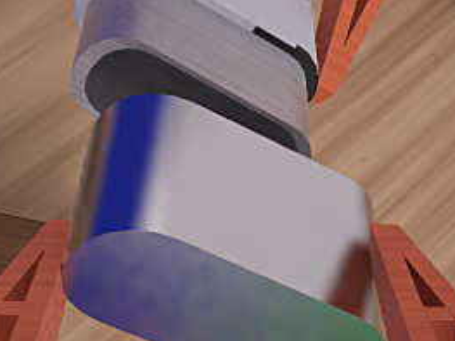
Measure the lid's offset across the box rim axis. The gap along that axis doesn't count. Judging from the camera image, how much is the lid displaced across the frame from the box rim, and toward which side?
6.5 mm toward the right
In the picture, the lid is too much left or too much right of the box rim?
Too much right
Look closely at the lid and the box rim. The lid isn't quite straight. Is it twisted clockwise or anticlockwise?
anticlockwise
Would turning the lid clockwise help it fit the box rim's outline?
Yes.
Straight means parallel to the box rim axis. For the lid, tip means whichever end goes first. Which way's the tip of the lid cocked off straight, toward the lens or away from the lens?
Toward
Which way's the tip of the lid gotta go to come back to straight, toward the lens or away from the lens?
Away
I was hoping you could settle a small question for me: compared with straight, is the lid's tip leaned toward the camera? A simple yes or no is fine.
Yes
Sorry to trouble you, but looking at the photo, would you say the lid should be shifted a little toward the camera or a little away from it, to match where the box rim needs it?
toward
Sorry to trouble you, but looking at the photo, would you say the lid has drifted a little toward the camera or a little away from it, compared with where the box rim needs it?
away
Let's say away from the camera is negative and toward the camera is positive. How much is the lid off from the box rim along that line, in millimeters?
-2.0 mm
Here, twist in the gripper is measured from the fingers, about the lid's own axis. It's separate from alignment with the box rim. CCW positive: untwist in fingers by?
+31°
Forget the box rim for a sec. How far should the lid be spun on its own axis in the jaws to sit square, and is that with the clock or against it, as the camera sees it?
31 degrees against the clock
